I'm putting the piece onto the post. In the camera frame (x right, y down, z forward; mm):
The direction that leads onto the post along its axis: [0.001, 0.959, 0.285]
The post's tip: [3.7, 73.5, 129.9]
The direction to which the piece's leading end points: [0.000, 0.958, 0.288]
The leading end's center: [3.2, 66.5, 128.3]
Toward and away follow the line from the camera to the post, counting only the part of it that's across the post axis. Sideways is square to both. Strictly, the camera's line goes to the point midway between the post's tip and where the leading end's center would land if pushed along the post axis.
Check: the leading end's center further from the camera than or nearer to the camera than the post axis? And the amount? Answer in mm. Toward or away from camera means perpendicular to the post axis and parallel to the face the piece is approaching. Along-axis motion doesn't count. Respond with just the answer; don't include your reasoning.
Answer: further, 0.4 mm
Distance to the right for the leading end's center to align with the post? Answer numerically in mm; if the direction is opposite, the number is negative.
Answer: 0.4
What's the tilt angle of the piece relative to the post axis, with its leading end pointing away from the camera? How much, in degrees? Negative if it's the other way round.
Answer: 0.2
